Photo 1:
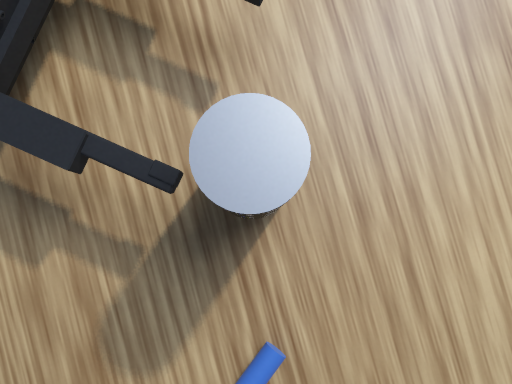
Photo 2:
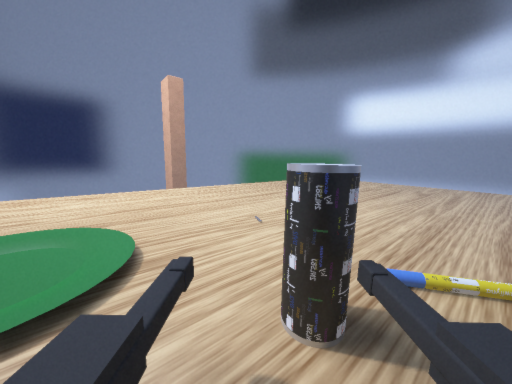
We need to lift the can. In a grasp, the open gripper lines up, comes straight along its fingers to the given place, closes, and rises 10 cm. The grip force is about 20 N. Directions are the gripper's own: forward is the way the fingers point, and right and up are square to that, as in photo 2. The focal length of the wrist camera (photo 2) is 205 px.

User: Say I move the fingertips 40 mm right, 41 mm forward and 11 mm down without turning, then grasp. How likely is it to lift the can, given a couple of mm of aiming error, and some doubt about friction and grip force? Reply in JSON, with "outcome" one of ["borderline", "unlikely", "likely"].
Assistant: {"outcome": "likely"}

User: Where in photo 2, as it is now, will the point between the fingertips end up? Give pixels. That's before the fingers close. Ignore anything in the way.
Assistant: [318, 256]

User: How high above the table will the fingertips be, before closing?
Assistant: 56 mm

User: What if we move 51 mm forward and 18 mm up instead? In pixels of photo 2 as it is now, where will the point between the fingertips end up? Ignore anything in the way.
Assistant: [271, 218]

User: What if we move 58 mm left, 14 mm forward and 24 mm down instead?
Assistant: [193, 286]

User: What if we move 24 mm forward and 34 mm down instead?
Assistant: [271, 293]

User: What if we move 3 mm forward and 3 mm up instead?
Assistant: [275, 261]
